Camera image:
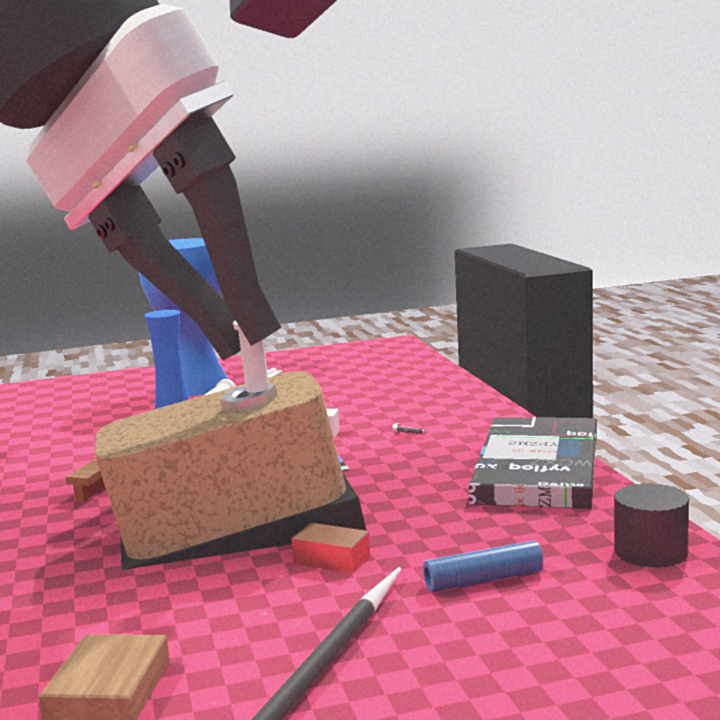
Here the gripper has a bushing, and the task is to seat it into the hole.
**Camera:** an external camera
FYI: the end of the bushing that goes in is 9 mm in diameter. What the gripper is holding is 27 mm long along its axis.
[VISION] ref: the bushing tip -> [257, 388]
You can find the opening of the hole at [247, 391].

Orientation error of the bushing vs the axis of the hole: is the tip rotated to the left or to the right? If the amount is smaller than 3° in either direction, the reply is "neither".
left

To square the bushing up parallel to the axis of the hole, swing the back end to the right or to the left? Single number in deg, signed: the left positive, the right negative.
7.6
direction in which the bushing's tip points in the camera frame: [0.09, 0.95, 0.29]
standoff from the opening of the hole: 0.8 mm
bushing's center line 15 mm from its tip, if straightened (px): [247, 352]
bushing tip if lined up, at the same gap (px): [247, 390]
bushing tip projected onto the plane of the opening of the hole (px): [257, 390]
